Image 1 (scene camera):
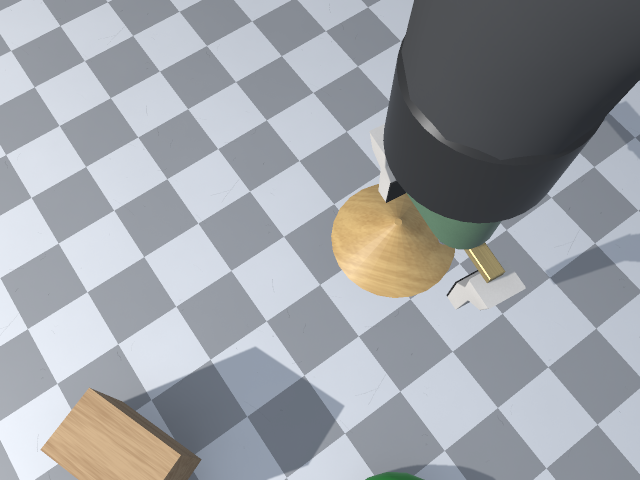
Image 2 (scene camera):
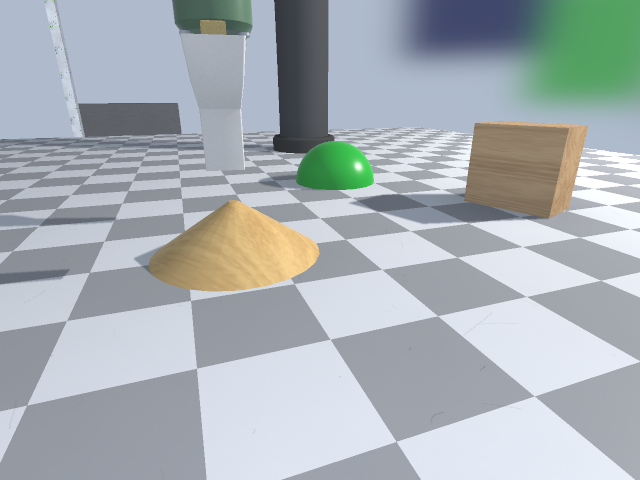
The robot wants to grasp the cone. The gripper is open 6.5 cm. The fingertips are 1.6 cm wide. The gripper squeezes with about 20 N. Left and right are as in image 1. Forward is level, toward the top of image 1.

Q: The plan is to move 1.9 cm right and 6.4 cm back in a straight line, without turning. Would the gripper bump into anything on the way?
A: No
